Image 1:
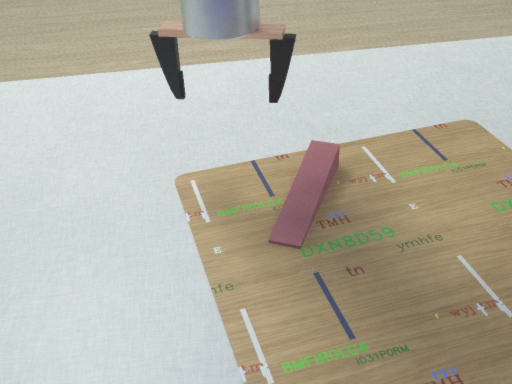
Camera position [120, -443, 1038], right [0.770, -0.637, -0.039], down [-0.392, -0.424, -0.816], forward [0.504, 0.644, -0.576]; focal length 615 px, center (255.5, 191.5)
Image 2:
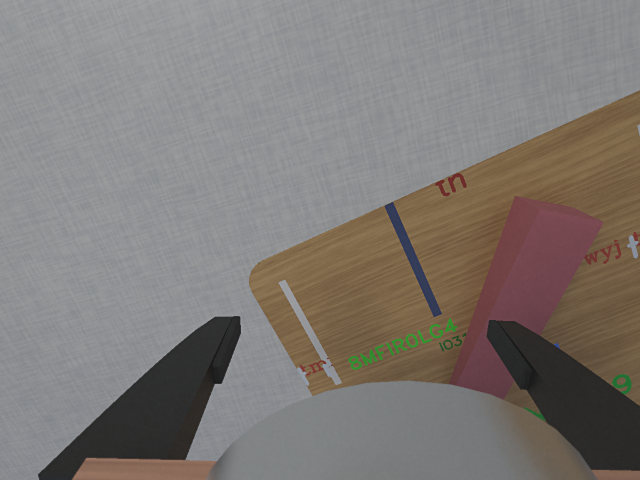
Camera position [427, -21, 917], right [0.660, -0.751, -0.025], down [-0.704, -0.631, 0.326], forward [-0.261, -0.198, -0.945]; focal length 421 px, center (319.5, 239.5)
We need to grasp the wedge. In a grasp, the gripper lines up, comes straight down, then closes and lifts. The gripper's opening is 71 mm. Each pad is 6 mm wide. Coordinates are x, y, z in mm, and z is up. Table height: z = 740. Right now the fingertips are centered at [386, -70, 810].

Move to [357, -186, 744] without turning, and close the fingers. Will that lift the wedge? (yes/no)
no

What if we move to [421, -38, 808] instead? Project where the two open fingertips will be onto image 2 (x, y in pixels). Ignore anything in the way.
[227, 161] and [505, 163]

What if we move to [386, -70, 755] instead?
[267, 255] and [440, 257]
